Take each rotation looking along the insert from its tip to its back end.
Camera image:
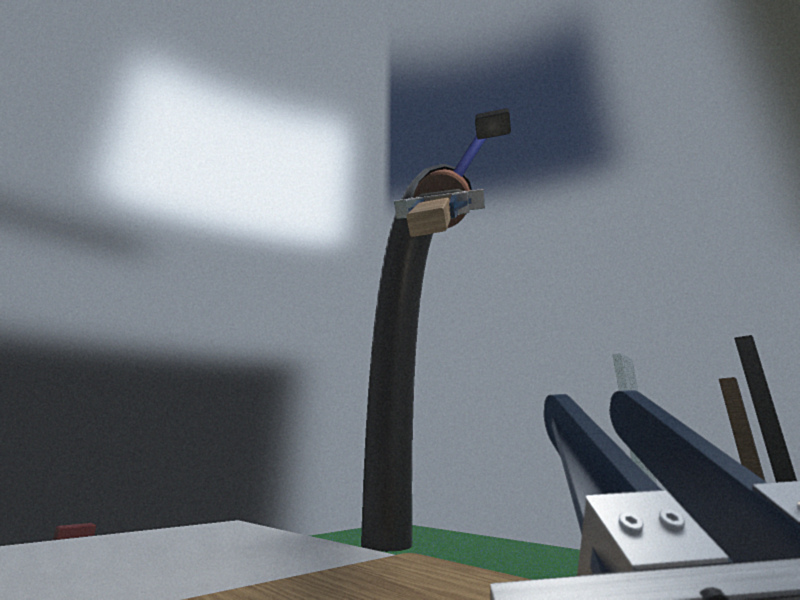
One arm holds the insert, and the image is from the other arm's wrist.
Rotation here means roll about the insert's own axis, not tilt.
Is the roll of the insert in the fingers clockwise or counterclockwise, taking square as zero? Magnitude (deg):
3° counterclockwise
